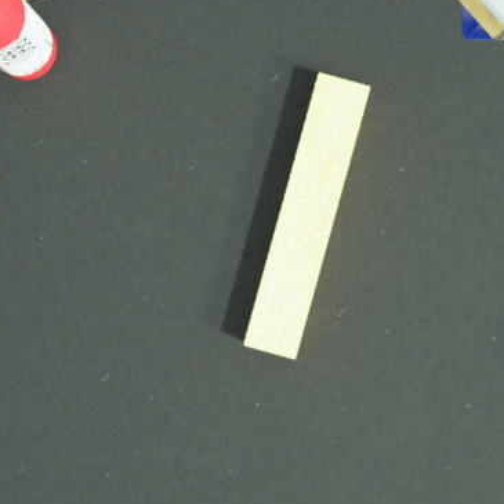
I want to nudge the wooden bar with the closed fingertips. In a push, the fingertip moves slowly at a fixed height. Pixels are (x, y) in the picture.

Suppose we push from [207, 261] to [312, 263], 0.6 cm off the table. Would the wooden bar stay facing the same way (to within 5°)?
No
